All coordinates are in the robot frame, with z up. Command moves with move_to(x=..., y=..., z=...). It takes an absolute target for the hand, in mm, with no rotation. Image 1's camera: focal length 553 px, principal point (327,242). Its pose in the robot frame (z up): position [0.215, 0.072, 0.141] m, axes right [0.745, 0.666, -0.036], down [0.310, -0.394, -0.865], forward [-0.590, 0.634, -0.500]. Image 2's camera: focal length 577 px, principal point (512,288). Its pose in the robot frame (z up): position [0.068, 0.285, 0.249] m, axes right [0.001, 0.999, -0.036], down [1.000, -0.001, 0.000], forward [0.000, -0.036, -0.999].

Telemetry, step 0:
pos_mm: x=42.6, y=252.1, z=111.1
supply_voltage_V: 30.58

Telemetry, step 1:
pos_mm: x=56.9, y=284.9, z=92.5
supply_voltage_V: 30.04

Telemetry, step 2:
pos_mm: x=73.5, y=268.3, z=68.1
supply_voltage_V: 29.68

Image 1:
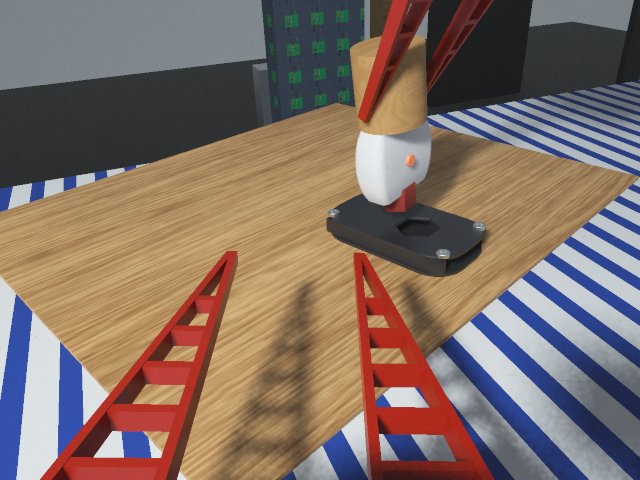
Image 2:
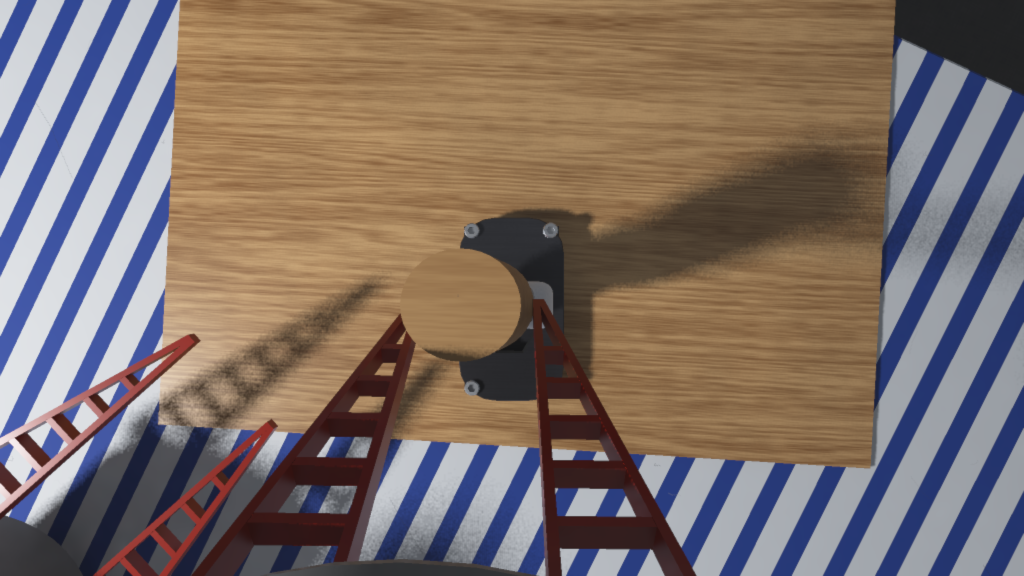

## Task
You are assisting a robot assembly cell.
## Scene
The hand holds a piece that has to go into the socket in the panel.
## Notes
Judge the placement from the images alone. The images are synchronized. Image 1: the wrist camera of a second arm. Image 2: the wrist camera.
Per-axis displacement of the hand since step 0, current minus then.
x=30.9, y=16.2, z=-43.0
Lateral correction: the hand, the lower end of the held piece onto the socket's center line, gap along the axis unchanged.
move_to(x=84.1, y=270.2, z=68.1)
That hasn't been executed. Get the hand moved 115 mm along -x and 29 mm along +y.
move_to(x=-41.5, y=297.3, z=68.1)
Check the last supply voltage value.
29.68 V
